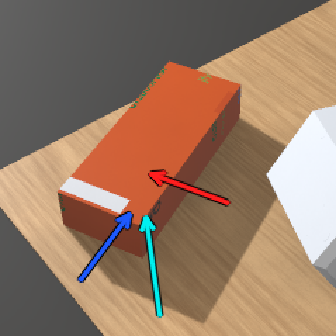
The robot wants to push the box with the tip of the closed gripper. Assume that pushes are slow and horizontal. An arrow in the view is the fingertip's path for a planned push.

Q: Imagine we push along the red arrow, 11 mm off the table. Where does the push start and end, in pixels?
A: From [227, 202] to [151, 174]

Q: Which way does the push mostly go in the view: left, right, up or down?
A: left

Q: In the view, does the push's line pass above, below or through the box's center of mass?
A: Below it

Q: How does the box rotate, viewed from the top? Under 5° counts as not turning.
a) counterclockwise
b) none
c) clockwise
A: c
